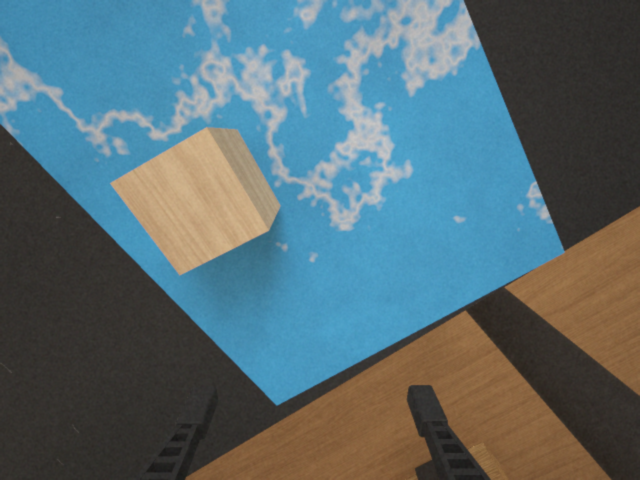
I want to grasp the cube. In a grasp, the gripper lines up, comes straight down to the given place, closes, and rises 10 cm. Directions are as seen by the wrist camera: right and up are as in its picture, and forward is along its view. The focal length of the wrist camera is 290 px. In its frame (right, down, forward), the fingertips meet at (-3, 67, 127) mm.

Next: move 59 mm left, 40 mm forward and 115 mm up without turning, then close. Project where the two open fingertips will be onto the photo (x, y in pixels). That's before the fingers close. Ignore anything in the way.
(139, 155) and (284, 157)

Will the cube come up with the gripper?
No

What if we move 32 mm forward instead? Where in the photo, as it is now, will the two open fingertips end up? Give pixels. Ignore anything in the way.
(238, 362) and (389, 362)

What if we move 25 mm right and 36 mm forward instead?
(284, 360) and (431, 359)

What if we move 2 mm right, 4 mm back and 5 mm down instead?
(219, 412) and (415, 410)

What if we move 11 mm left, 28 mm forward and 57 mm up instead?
(216, 258) and (371, 258)

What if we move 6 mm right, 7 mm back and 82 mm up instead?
(226, 203) and (427, 204)

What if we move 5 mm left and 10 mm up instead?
(207, 371) and (396, 370)

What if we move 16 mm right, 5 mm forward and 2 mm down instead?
(258, 392) and (439, 391)
